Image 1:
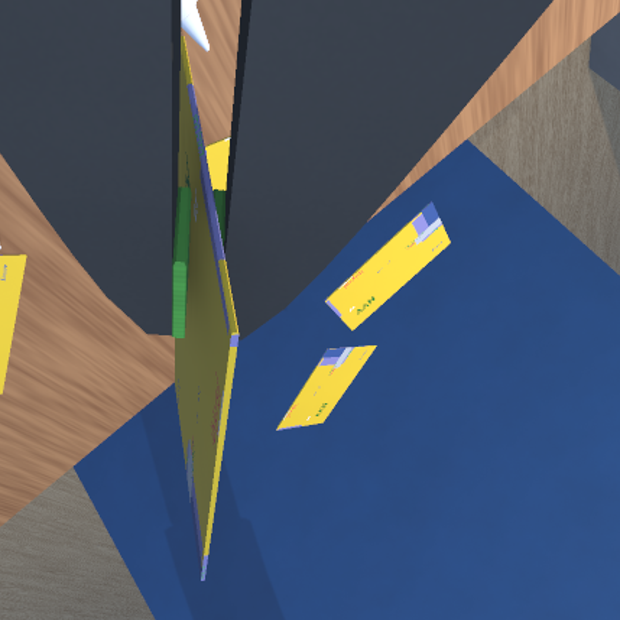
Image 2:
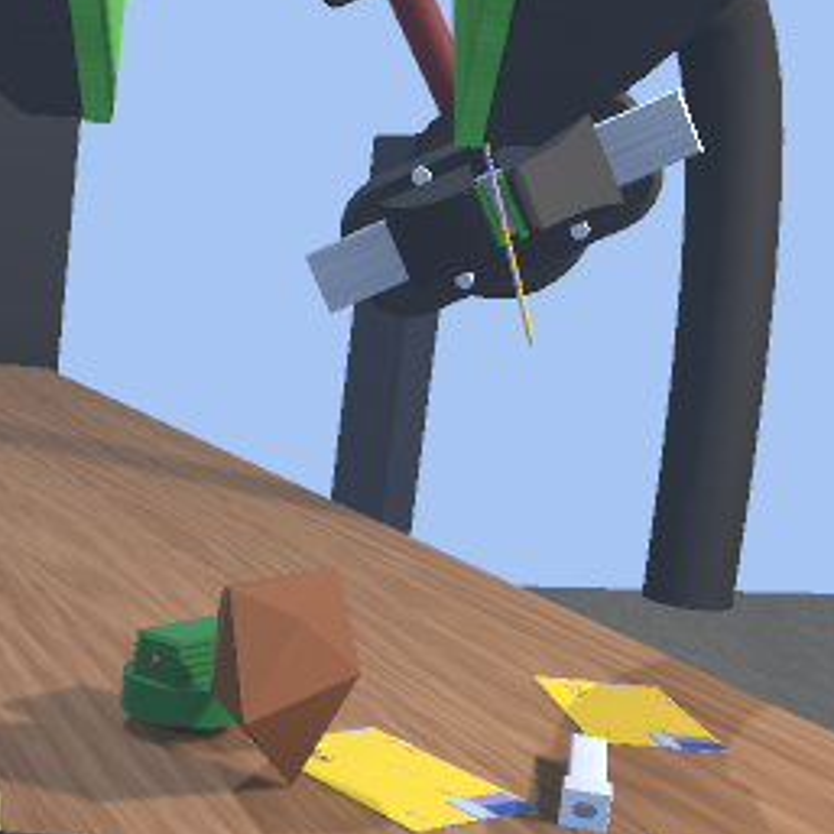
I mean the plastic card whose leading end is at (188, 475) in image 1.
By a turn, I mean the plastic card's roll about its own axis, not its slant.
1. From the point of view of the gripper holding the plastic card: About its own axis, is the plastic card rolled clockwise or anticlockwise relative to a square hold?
anticlockwise
